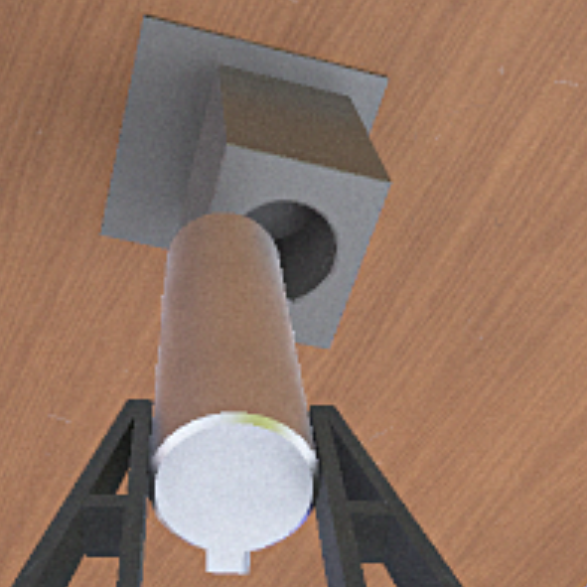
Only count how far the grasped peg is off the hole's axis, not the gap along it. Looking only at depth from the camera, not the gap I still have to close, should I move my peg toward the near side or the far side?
Toward the far side.

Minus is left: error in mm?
-15.2 mm

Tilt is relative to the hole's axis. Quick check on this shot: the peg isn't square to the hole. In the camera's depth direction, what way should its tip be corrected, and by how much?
Toward the camera, 4.1°

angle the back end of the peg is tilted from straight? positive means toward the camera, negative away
+4.1°

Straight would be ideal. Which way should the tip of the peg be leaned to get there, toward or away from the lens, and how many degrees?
Toward the lens, 4.1°

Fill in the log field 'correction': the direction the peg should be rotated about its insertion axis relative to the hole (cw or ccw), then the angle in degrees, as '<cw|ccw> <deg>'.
cw 11.4

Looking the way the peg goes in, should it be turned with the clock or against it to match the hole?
With it

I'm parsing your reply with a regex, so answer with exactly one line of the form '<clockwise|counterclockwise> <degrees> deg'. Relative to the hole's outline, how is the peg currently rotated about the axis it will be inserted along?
counterclockwise 11.4 deg
